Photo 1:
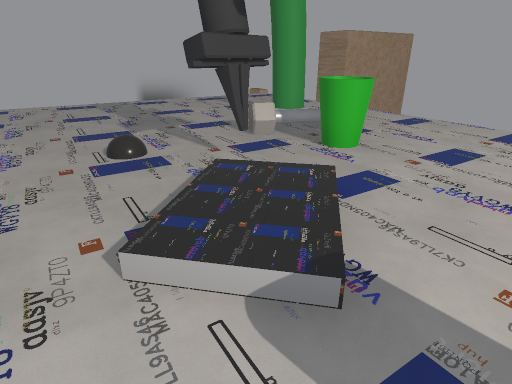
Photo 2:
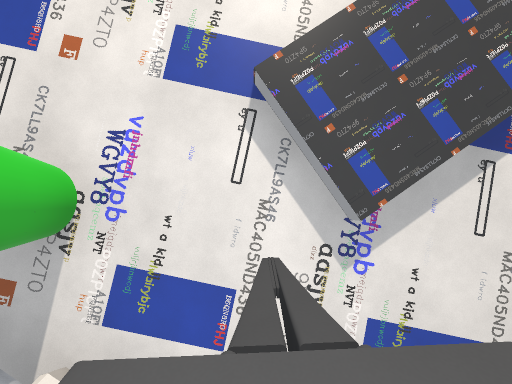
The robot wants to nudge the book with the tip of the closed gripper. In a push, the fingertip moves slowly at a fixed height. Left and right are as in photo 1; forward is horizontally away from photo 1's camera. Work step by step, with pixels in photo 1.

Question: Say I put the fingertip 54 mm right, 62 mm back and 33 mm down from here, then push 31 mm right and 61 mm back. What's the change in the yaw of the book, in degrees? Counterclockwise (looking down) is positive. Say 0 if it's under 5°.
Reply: Center of mass: [257, 207]
Path: [290, 172] to [329, 193]
Looking along the push, its line passes 80 mm left of the center of mass.
Pushing on the left turns it clockwise.
Answer: -22
